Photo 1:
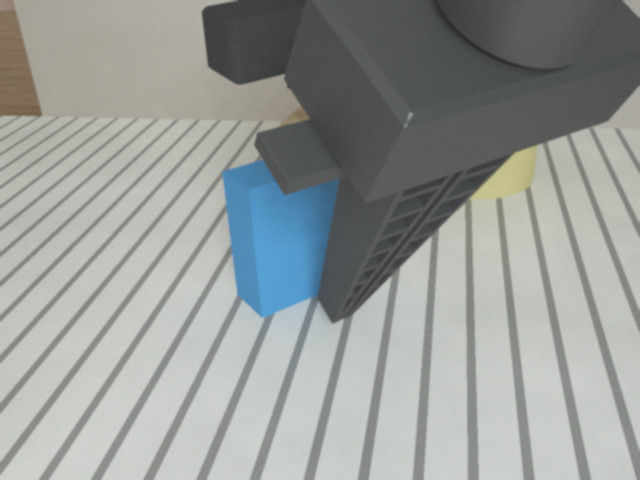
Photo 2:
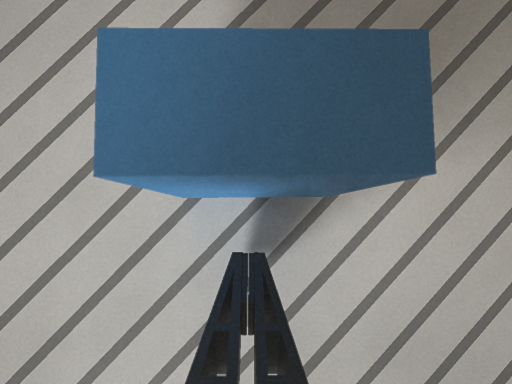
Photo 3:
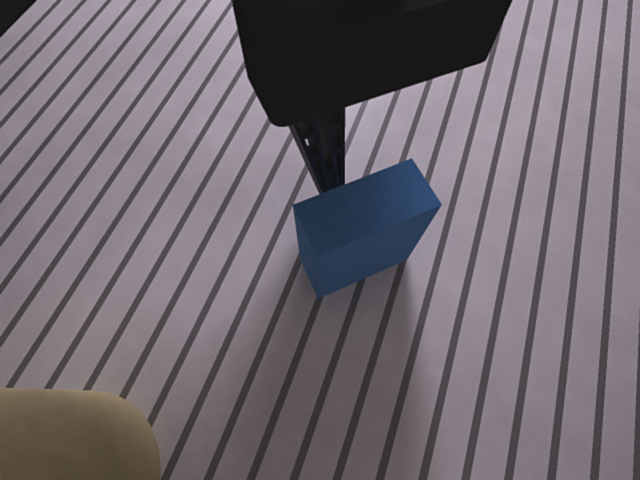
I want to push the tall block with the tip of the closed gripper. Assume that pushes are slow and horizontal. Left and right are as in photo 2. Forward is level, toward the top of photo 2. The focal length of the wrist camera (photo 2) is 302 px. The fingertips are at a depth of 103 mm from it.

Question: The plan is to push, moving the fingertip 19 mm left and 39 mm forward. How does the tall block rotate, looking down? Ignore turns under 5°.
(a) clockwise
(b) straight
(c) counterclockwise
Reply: a

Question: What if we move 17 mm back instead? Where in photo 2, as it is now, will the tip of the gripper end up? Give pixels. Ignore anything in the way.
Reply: (248, 320)

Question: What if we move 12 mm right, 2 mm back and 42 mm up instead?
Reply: (305, 316)
